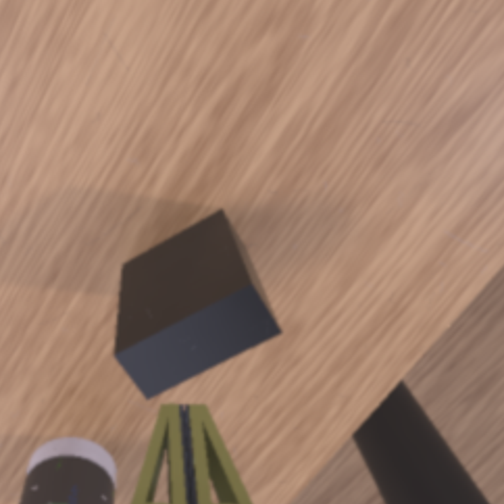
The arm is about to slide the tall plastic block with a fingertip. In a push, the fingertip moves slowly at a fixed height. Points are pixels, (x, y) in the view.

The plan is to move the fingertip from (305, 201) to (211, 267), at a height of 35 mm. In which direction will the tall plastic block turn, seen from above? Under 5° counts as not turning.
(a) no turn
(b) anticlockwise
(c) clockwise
a
